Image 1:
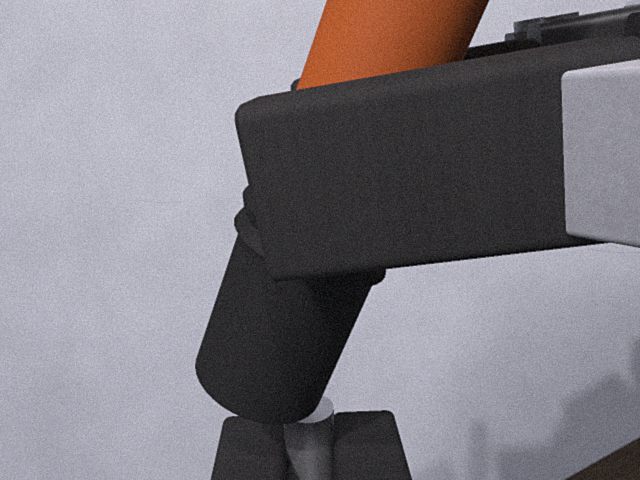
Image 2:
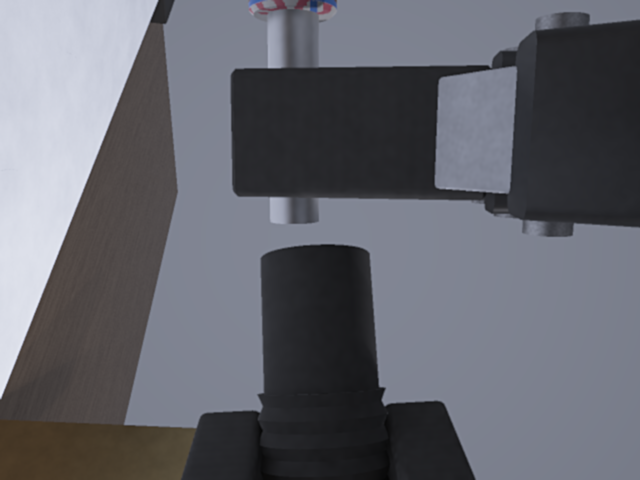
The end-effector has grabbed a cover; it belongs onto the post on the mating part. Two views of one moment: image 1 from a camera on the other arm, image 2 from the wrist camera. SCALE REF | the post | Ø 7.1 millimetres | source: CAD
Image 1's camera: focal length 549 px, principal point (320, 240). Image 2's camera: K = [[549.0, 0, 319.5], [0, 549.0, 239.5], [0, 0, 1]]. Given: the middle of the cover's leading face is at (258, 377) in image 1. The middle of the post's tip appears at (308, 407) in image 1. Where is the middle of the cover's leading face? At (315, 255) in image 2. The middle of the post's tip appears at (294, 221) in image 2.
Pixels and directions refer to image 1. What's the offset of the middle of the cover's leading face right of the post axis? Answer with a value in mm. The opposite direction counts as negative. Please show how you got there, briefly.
Leading end at (258, 377), post at (308, 407)
Gap along the axis ≈ 6.3 mm
Pushed straight on, it lands at (261, 418)
Its miss has a component of 47.8 px left
Scale that way ≈ 7.22 px/mm
Offset = 47.8 / 7.22 = 6.6 mm
Answer: -6.6
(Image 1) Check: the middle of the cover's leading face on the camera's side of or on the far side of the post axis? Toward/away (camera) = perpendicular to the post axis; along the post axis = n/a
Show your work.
Image 1: leading end at (258, 377), post at (308, 407)
Image 2: leading end at (315, 255), post at (294, 221)
Let g be the gap along the axis, d the offset away from image 1's camera, and s the offset to the right in image 1
s ≈ -6.6 mm
In image 1 it looks 4.0 mm out along the axis: 0.83 g + 0.56 d + 0.03 s = 4.0
In image 2 it looks 3.2 mm across the axis (right is positive): -0.97 d - 0.22 s = 3.2
Solving: g = 6.3 mm, d = -1.8 mm
Answer: camera's side
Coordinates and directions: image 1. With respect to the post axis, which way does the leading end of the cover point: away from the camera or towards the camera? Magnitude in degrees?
away, 7°
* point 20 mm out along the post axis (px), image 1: (304, 274)
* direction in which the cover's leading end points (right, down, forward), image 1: [-0.35, 0.87, 0.36]
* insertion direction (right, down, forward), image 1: [0.02, 0.96, 0.29]
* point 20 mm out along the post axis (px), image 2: (295, 352)
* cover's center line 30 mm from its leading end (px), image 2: (324, 456)
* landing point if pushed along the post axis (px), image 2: (315, 216)
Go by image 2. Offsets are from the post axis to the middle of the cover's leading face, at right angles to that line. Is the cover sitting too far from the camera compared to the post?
Yes
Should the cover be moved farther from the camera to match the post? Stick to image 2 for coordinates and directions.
No
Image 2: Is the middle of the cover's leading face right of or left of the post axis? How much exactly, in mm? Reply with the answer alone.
right, 3.1 mm
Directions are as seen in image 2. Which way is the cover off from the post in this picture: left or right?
right
